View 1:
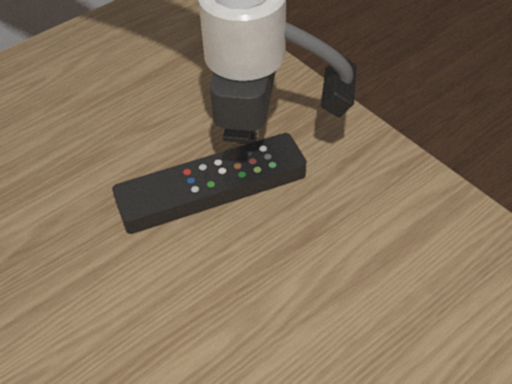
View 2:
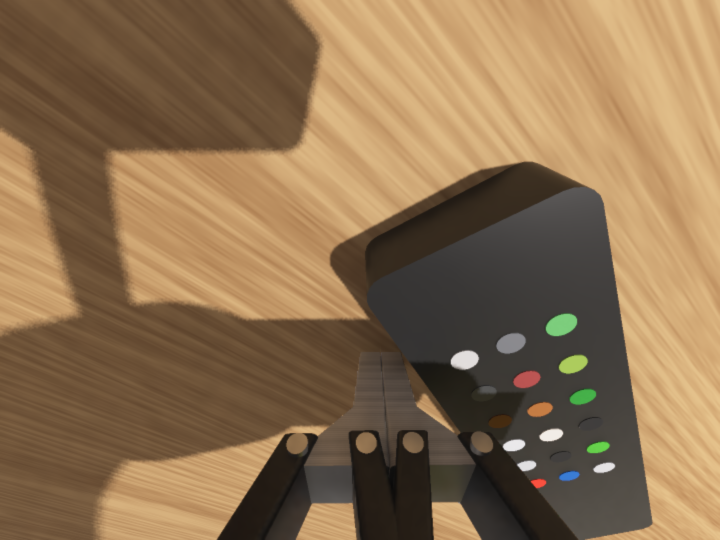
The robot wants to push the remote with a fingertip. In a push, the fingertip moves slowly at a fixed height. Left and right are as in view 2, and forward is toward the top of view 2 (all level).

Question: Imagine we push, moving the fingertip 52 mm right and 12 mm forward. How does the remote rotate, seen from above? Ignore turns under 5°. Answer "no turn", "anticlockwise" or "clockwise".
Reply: clockwise

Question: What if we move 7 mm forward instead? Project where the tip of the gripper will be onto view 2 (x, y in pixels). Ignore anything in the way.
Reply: (380, 358)

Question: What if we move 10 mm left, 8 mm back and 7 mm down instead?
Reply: (348, 371)

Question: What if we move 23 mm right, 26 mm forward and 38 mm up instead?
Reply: (531, 453)

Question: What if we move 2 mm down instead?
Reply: (379, 366)
